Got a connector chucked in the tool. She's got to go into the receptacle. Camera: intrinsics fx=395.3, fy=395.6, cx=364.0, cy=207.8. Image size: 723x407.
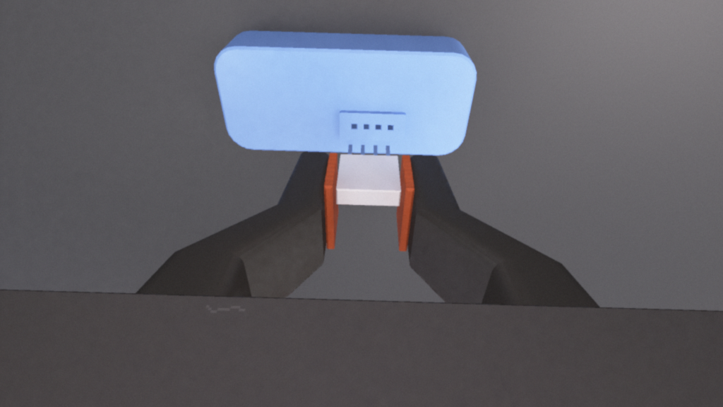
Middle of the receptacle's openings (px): (372, 127)
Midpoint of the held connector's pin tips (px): (369, 146)
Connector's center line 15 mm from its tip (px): (368, 175)
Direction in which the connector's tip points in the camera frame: [0.02, -0.62, 0.79]
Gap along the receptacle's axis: 6.4 mm
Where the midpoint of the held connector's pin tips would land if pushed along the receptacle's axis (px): (369, 135)
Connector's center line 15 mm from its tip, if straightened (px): (368, 176)
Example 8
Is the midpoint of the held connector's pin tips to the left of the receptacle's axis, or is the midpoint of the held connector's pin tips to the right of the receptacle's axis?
Left
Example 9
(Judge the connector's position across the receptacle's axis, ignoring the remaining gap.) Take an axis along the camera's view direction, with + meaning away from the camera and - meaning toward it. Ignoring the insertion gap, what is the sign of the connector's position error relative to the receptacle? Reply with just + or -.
+
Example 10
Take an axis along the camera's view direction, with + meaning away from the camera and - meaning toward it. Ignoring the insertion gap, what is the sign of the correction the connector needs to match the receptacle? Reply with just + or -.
-
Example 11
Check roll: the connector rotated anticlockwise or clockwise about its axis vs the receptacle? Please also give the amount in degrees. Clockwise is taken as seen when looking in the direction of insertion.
0°
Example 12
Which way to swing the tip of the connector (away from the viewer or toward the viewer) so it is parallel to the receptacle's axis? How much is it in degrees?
0°
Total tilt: 0°
